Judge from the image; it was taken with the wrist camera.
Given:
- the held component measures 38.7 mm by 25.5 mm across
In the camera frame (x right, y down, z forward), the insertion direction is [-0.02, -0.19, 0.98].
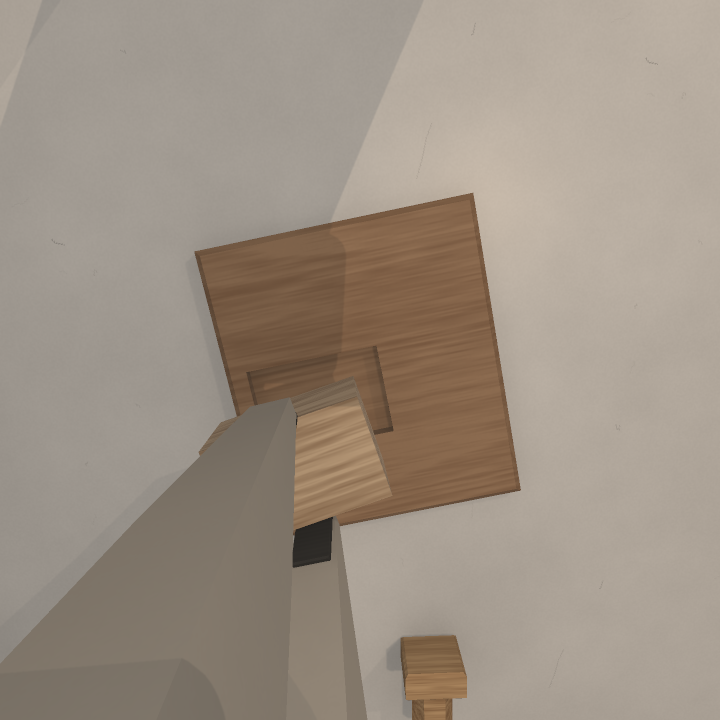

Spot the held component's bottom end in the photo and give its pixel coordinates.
(302, 441)
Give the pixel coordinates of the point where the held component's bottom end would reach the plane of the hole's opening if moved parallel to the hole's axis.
(308, 416)
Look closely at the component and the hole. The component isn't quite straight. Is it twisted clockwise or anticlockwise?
anticlockwise
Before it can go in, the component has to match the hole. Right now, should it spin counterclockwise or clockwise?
clockwise
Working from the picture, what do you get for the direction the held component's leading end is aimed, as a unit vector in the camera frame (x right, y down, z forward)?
[-0.04, -0.16, 0.99]
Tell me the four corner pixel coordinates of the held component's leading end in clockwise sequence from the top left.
(220, 422), (353, 375), (383, 459), (253, 504)
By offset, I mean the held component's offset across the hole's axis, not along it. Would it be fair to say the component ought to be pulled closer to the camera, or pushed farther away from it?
pulled
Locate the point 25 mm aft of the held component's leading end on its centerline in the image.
(297, 472)
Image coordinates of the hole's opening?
(320, 402)
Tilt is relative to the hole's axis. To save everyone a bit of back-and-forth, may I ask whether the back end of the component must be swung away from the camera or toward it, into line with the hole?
Away
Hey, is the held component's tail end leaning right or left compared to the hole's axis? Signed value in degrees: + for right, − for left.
1
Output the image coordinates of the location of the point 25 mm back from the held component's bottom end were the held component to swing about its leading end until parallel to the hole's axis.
(294, 476)
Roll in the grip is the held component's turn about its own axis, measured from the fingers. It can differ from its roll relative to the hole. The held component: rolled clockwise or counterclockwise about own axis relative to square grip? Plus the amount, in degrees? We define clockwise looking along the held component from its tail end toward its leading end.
Counterclockwise, 2°
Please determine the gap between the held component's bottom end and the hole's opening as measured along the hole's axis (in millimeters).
23 mm
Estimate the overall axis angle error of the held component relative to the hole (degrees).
3°
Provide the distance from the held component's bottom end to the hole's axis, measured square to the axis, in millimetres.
6 mm
